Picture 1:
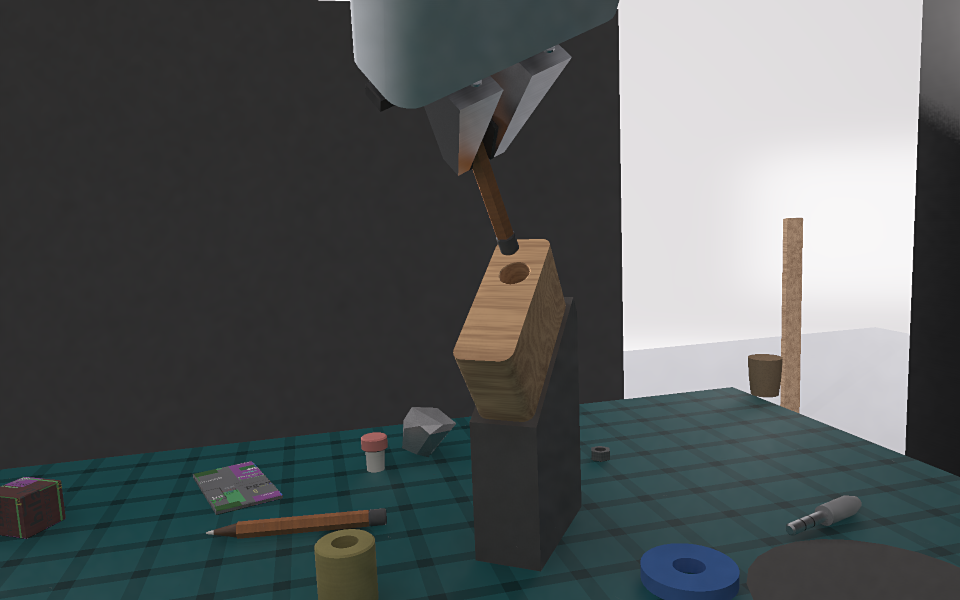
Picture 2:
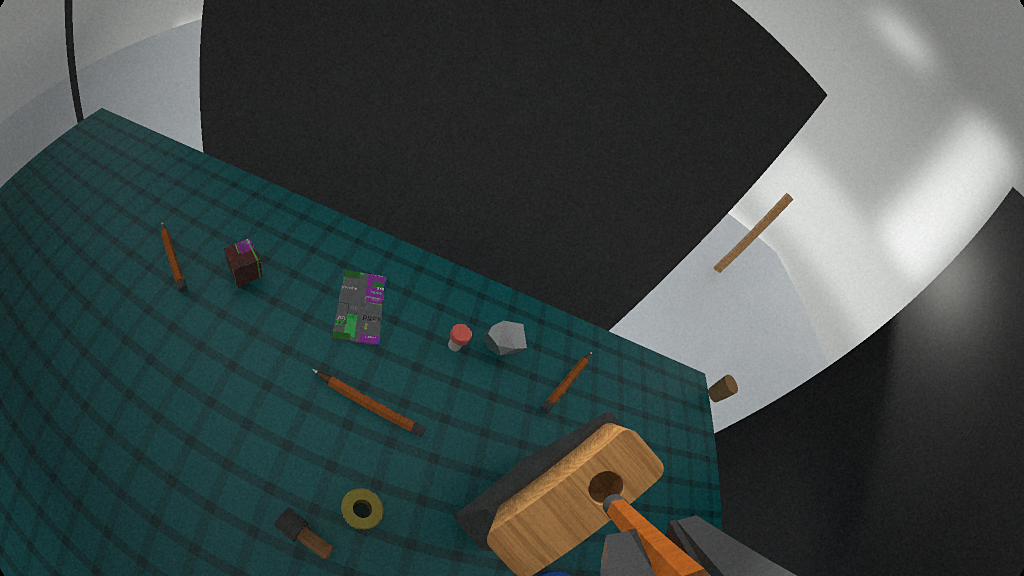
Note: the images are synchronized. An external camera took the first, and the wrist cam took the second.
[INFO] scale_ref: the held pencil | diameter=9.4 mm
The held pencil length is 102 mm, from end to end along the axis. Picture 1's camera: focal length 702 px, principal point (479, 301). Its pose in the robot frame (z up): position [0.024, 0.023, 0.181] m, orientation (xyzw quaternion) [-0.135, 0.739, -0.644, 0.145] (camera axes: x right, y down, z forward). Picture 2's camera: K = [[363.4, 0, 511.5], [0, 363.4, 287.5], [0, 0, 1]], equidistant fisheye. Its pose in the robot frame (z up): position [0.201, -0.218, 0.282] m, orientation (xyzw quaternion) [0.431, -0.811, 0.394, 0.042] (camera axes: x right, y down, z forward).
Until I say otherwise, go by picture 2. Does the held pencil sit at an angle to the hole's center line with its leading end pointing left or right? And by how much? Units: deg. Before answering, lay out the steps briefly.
Leading end at (613, 504)
50 mm back along its center line: (647, 540)
If it were straight, that would be at (646, 550)
The difference has a component of 0.0 px left
At about 3.42 px/mm, that's 0.0 / 3.42 = 0.0 mm
Its rear end leans asin(0.0 / 50) = 0° that way
=> 0°
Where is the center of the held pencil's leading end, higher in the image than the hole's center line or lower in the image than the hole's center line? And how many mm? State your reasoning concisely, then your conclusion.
Leading end at (613, 504), hole at (606, 488)
Gap along the axis ≈ 16.4 mm
Pushed straight in, it lands at (606, 494)
Its miss has a component of 6.1 px down in the image
Scale that way ≈ 2.04 px/mm
Offset = 6.1 / 2.04 = 3.0 mm
=> 3.0 mm lower
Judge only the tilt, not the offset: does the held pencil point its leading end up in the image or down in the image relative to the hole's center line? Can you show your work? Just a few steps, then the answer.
Leading end at (613, 504)
50 mm back along its center line: (647, 540)
If it were straight, that would be at (646, 550)
The difference has a component of 9.9 px up in the image
At about 3.04 px/mm, that's 9.9 / 3.04 = 3.3 mm
Its rear end leans asin(3.3 / 50) = 4° that way, so its leading end points down in the image
=> down
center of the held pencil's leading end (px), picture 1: (510, 250)
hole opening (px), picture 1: (514, 273)
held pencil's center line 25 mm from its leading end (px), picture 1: (496, 209)
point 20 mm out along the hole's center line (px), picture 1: (505, 243)
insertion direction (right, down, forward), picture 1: [0.26, 0.71, 0.65]
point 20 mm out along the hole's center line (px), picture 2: (614, 500)
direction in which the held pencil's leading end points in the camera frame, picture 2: [0.07, 0.35, 0.93]
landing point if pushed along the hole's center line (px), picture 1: (518, 275)
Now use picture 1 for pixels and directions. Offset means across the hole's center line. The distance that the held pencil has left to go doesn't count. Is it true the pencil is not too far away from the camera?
Yes
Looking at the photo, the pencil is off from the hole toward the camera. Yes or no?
Yes
